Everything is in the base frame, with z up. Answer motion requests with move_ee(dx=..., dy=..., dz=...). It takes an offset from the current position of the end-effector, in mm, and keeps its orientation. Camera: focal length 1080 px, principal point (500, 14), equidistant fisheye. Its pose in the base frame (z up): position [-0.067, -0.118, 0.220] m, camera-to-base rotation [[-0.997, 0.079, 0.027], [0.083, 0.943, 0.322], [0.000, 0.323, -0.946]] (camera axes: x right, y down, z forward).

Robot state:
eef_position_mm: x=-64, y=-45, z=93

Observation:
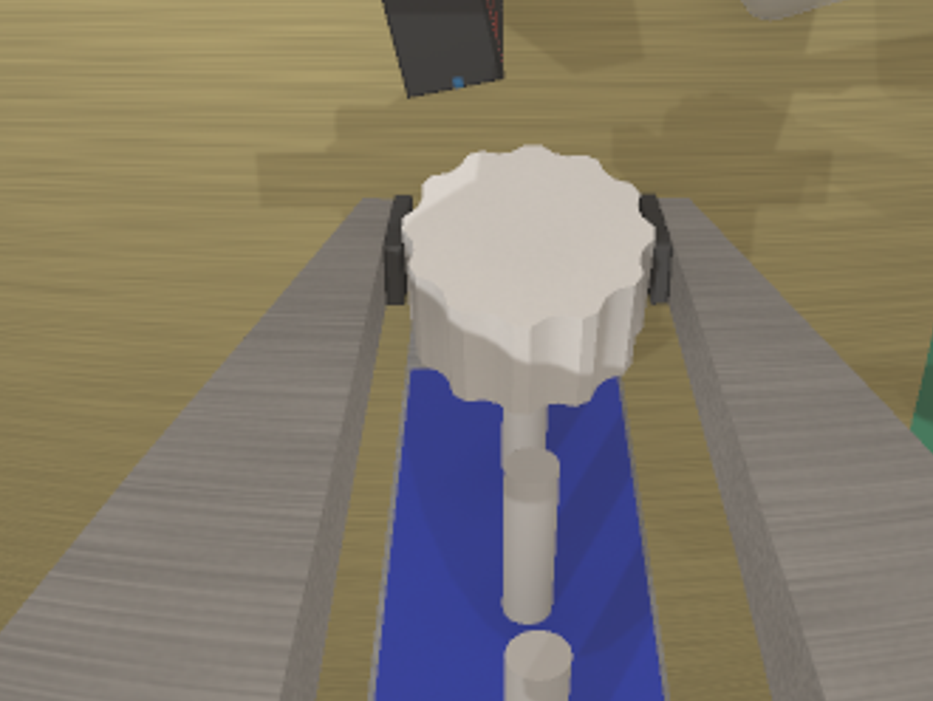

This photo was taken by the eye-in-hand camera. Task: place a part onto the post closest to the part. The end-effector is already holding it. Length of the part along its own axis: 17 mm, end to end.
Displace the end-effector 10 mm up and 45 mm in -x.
move_ee(dx=-45, dy=0, dz=10)

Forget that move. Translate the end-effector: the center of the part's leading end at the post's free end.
move_ee(dx=1, dy=28, dz=-2)
